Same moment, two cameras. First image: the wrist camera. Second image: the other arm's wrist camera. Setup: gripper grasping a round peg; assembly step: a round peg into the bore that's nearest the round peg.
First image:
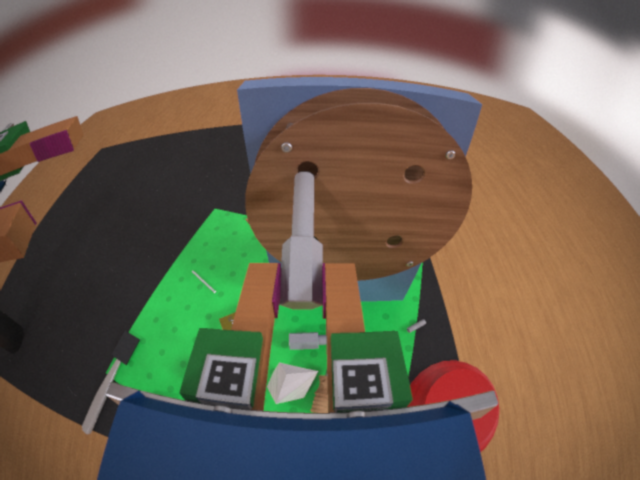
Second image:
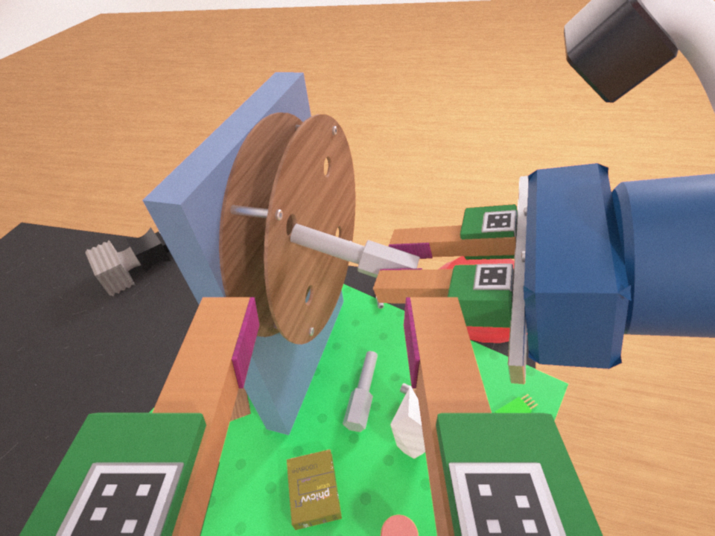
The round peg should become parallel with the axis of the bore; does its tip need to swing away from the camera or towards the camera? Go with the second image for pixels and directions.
Away

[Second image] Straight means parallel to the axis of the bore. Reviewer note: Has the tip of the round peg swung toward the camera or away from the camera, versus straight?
The tip has swung 11° toward the camera.

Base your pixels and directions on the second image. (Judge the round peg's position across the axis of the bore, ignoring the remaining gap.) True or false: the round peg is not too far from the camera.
False

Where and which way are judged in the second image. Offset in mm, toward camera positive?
-1.0 mm

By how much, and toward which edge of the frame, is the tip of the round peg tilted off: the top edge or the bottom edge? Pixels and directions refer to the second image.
11° toward the top edge

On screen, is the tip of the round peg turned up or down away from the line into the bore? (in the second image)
up

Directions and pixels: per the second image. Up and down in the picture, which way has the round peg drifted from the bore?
Down

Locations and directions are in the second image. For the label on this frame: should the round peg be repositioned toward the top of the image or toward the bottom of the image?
Top
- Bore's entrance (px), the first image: [307, 171]
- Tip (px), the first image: [304, 178]
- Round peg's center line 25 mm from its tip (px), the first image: [303, 214]
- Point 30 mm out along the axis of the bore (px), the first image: [306, 205]
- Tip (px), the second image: [294, 232]
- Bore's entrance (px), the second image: [291, 225]
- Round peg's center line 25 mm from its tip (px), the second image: [334, 246]
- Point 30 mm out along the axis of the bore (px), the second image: [340, 231]
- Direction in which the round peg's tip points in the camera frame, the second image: [-0.94, -0.32, 0.08]
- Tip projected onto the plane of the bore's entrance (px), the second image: [291, 232]
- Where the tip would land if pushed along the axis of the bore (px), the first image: [304, 176]

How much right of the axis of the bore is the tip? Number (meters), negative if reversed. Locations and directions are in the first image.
-0.0017

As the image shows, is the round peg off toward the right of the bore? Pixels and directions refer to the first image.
No

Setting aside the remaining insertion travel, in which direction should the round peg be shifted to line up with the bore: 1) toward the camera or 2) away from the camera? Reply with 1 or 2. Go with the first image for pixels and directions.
1

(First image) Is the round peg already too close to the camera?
No
